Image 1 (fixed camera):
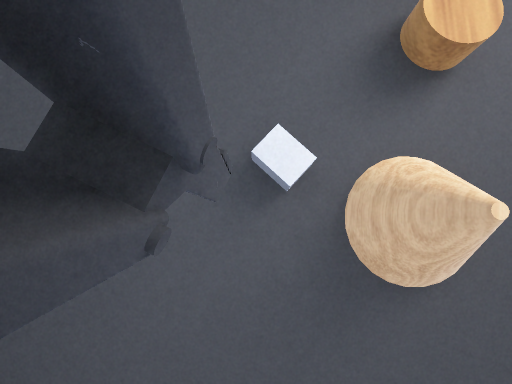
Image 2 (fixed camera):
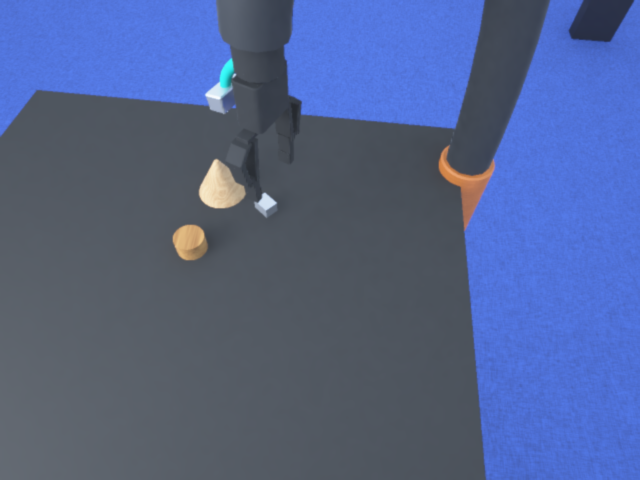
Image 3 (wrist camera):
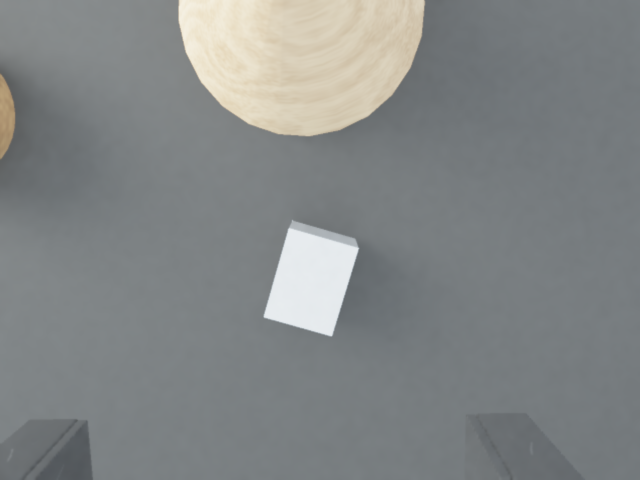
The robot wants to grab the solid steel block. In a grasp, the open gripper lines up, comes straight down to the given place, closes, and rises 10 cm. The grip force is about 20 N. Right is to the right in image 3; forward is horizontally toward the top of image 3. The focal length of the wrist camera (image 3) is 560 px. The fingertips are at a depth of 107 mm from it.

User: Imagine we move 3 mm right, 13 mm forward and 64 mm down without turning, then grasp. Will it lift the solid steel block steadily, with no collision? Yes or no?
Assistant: No
